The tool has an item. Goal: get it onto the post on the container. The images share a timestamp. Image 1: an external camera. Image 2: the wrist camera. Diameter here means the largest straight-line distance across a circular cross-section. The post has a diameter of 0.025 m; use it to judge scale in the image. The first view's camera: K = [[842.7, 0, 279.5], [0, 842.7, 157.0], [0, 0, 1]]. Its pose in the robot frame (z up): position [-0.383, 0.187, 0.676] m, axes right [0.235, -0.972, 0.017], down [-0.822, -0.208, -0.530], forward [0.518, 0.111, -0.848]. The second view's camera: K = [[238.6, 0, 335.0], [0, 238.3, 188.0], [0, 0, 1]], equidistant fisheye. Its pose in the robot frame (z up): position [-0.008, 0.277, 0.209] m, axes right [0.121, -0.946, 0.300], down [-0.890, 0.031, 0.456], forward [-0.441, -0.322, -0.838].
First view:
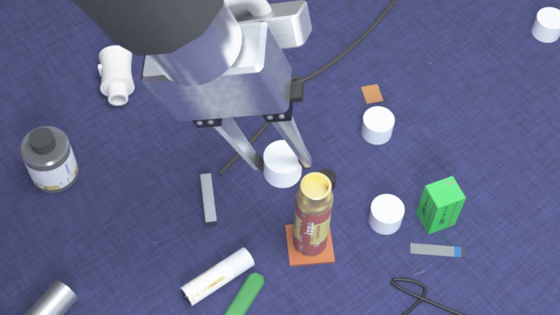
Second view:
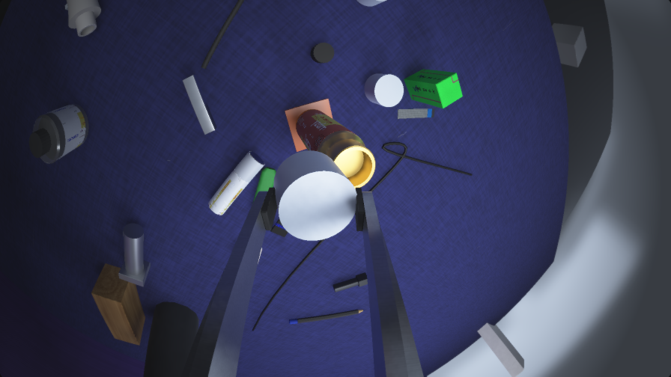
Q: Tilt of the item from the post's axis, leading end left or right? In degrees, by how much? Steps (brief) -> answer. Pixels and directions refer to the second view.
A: Leading end at (307, 182)
20 mm back along its center line: (318, 205)
If it were straight, that would be at (318, 205)
The difference has a component of 0.0 px left
At about 2.68 px/mm, that's 0.0 / 2.68 = 0.0 mm
Its tail end leans asin(0.0 / 20) = 0° that way
Answer: 0°
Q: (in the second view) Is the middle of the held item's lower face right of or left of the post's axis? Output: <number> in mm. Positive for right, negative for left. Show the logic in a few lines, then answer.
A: Leading end at (307, 182), post at (354, 168)
Gap along the axis ≈ 12.0 mm
Pushed straight on, it lands at (302, 171)
Its miss has a component of 52.4 px left
Scale that way ≈ 1.95 px/mm
Offset = 52.4 / 1.95 = 26.9 mm
Answer: -26.9
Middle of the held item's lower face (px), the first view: (282, 171)
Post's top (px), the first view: (315, 185)
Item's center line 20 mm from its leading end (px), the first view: (283, 158)
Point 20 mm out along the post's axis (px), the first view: (317, 172)
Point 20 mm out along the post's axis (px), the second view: (370, 186)
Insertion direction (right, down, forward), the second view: [-0.30, -0.46, 0.84]
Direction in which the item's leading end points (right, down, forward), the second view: [-0.30, -0.46, 0.84]
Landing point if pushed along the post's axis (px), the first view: (282, 179)
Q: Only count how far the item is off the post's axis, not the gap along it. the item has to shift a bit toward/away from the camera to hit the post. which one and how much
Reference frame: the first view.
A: toward, 3.2 mm
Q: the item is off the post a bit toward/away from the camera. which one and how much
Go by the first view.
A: away, 3.2 mm
